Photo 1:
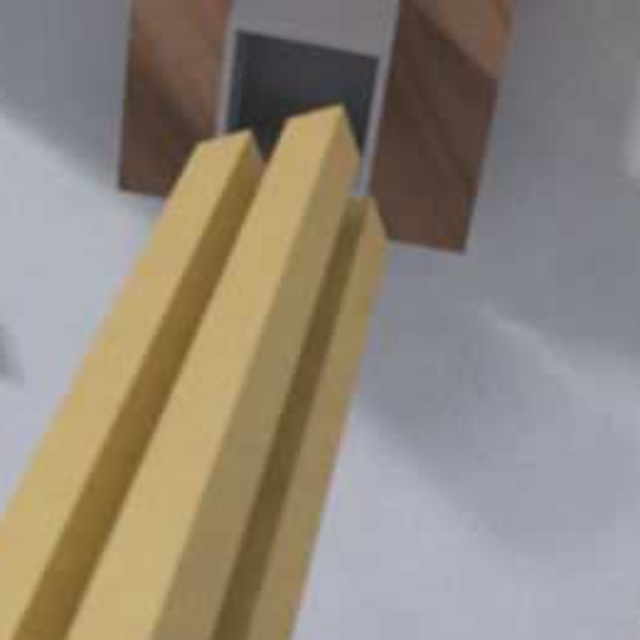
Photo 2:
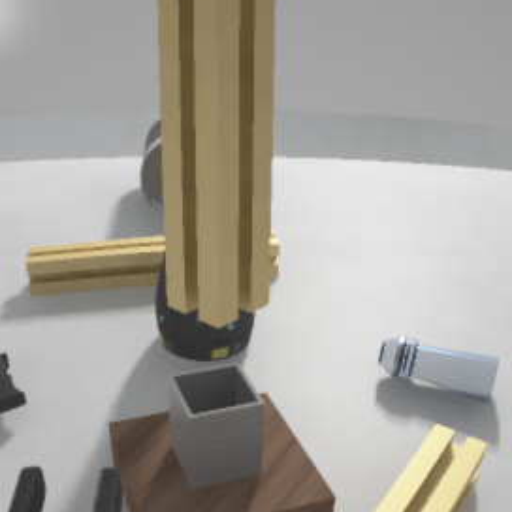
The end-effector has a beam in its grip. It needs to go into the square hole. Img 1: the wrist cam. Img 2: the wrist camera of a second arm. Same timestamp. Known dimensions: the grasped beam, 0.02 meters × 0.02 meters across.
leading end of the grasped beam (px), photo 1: (295, 195)
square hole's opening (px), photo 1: (298, 112)
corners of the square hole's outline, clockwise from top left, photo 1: (236, 29), (380, 56), (358, 191), (221, 166)
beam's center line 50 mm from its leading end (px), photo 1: (229, 369)
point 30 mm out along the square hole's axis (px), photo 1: (276, 193)
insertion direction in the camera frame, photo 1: [0.03, -0.59, 0.81]
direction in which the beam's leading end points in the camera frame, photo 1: [0.07, -0.58, 0.81]
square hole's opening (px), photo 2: (214, 388)
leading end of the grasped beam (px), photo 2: (218, 305)
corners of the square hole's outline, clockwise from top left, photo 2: (173, 376), (235, 365), (258, 401), (192, 414)
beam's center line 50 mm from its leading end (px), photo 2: (217, 128)
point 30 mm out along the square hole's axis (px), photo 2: (214, 301)
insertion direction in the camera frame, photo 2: [-0.01, 0.82, 0.58]
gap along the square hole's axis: 30.1 mm
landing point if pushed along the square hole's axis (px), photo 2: (217, 393)
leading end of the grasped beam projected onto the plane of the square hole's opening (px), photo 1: (315, 114)

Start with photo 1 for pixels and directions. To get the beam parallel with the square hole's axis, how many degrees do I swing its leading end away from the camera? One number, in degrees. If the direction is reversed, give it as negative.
0

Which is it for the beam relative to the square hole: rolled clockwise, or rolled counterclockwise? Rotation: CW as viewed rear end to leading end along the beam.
counterclockwise

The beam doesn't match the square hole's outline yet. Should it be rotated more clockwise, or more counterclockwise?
It should be rotated more clockwise.

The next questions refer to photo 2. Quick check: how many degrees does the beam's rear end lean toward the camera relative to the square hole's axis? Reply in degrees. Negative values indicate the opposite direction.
-2
